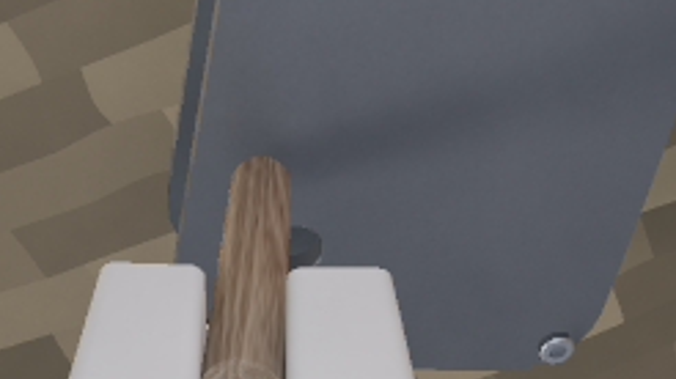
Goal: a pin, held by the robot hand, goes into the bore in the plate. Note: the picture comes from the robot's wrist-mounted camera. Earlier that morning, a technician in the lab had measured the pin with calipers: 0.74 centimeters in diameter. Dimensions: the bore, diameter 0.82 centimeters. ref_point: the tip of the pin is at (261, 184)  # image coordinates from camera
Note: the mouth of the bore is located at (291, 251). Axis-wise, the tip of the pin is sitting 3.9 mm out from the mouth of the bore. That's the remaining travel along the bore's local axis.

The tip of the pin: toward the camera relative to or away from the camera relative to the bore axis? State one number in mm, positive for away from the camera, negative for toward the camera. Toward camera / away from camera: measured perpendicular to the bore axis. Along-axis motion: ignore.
-14.9
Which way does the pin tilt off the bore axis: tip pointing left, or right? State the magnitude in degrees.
right, 5°
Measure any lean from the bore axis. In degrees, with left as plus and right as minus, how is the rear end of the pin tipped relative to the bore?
+5°
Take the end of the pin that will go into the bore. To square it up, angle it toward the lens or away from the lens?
Toward the lens
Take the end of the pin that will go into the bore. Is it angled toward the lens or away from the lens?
Away from the lens
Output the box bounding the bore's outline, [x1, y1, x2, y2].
[260, 227, 322, 274]
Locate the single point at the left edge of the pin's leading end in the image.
(231, 187)
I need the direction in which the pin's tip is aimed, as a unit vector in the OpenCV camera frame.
[0.05, -0.13, 0.99]
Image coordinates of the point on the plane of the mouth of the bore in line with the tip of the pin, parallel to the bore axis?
(258, 166)
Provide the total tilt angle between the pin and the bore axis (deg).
17°
